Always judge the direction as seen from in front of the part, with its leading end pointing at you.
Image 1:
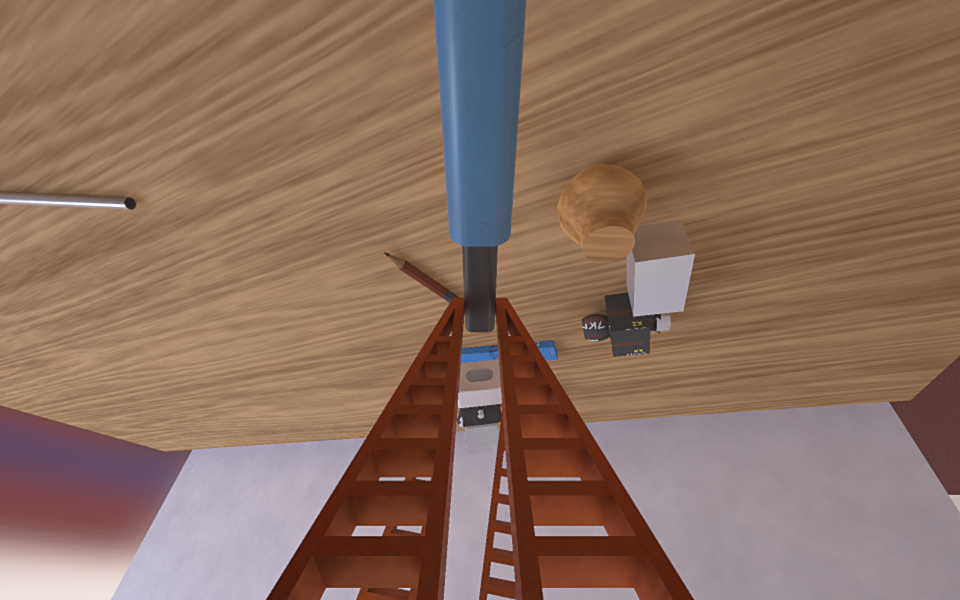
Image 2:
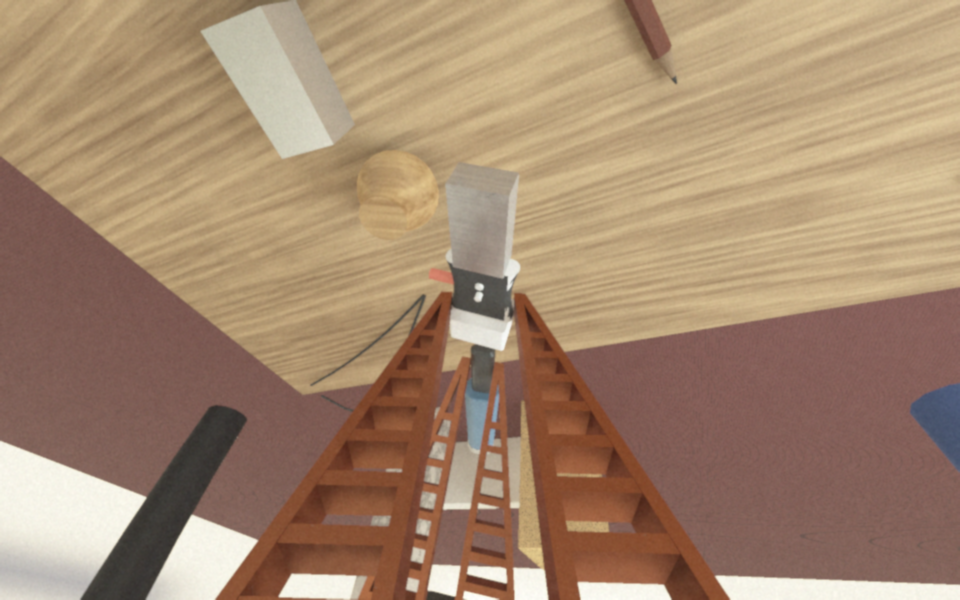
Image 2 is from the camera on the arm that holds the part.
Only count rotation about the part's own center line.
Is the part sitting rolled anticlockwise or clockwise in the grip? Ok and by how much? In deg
anticlockwise, 16°
